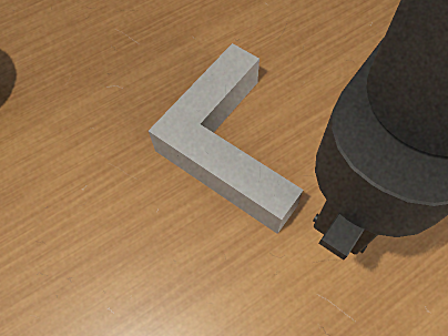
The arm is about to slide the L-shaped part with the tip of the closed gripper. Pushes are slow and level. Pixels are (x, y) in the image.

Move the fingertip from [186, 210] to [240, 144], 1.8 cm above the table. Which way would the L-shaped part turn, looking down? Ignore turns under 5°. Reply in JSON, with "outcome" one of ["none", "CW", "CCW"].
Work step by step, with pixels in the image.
In the image, it goes mostly up.
The center of mass is at [221, 137].
The push's line passes right of the center of mass.
Pushing up, right of the center of mass, turns it counterclockwise.
Answer: {"outcome": "CCW"}
